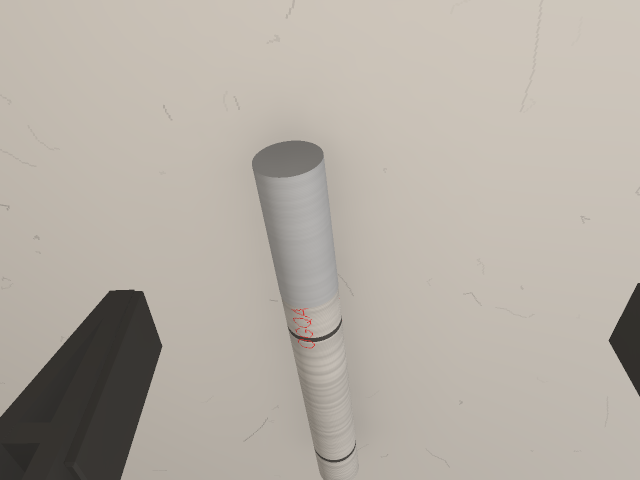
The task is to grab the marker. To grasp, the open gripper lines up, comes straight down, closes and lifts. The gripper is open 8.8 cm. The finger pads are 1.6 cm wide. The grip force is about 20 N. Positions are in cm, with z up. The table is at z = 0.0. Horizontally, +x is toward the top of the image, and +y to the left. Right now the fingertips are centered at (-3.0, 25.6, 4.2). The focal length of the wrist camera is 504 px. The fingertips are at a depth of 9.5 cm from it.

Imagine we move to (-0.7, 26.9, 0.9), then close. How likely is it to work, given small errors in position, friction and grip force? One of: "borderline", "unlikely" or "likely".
borderline
